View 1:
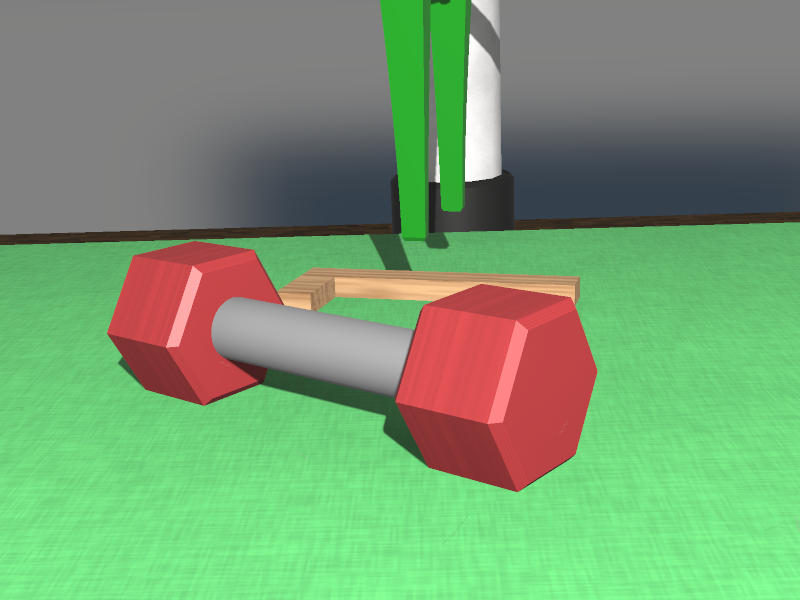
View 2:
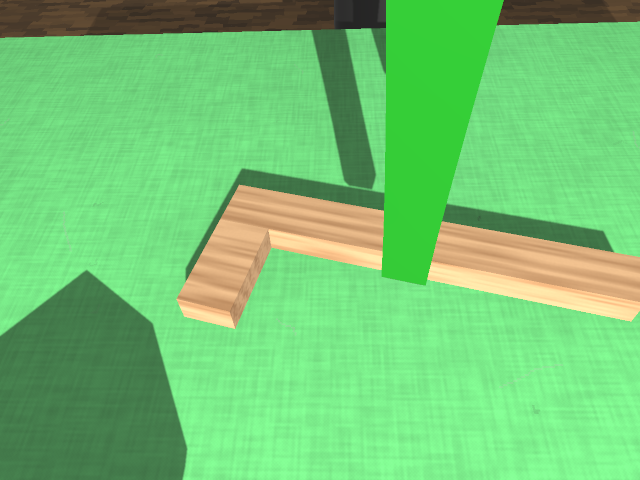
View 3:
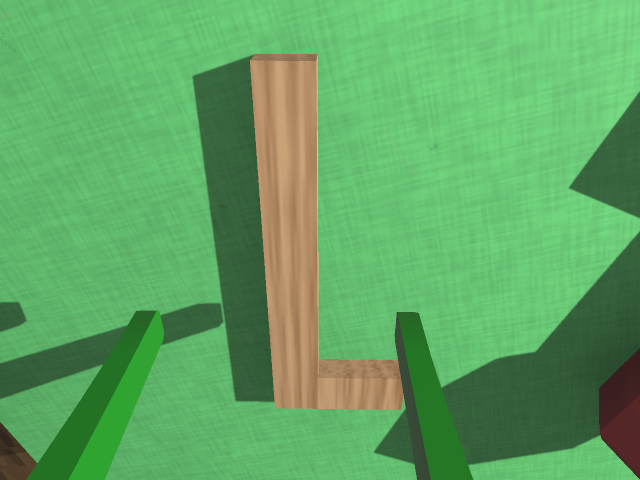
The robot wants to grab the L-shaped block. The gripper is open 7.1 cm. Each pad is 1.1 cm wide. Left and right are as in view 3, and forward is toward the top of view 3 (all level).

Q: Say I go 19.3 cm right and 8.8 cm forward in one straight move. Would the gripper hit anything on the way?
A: Yes
